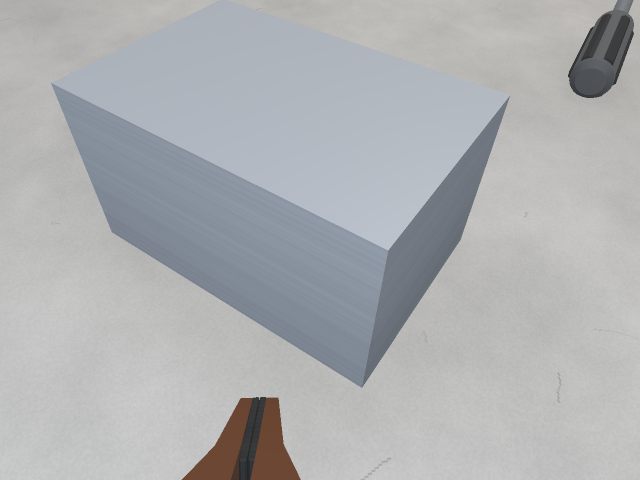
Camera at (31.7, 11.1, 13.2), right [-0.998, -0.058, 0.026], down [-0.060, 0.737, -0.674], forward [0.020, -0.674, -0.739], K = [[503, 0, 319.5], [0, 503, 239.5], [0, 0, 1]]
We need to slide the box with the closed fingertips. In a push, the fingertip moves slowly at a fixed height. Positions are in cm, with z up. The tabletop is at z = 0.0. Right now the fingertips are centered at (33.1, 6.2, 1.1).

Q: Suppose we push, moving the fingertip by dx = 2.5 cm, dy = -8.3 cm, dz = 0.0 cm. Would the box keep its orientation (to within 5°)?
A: No

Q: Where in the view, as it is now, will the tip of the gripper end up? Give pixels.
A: (222, 189)

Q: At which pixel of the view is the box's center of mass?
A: (285, 172)

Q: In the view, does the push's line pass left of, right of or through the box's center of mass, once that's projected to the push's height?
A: Left of it

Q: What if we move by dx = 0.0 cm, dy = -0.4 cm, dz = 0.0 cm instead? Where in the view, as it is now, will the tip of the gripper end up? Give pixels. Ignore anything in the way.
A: (262, 408)
